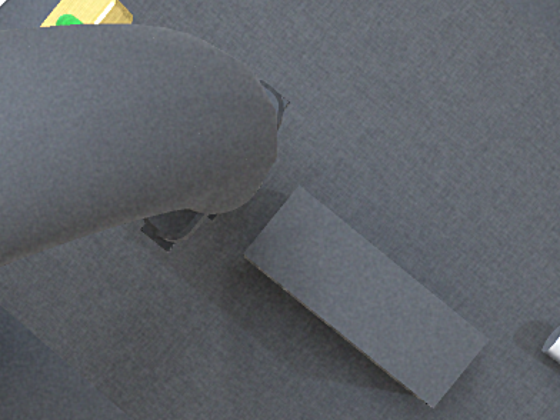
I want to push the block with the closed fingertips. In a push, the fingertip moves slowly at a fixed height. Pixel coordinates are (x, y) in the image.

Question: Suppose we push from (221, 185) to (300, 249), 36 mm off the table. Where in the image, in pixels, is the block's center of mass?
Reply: (360, 296)

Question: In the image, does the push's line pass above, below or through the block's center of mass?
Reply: Through it

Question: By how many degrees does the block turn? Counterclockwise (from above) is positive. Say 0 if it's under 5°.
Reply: 0
